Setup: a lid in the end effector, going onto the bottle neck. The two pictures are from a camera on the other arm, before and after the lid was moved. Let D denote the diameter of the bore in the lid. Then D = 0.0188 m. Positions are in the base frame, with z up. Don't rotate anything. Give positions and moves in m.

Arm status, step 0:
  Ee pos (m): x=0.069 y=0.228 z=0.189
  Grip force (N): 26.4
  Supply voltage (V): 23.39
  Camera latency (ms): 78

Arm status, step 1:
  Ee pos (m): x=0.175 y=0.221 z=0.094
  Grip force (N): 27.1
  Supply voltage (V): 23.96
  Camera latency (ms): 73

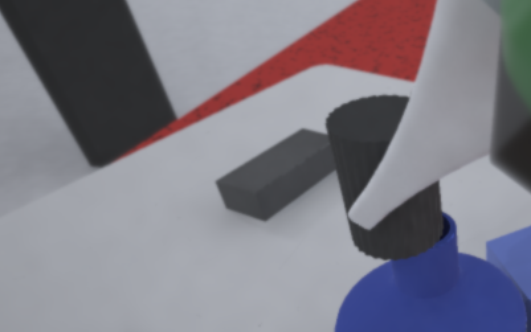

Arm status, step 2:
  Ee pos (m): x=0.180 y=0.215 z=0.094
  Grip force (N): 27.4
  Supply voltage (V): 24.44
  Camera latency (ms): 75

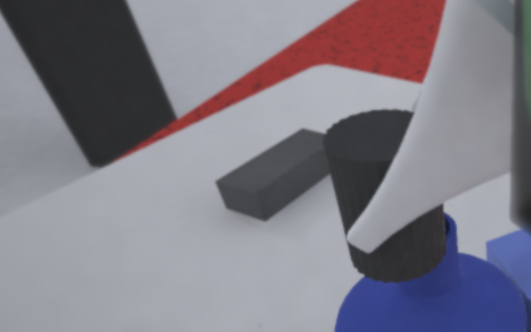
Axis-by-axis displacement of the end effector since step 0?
x=0.111 y=-0.013 z=-0.095
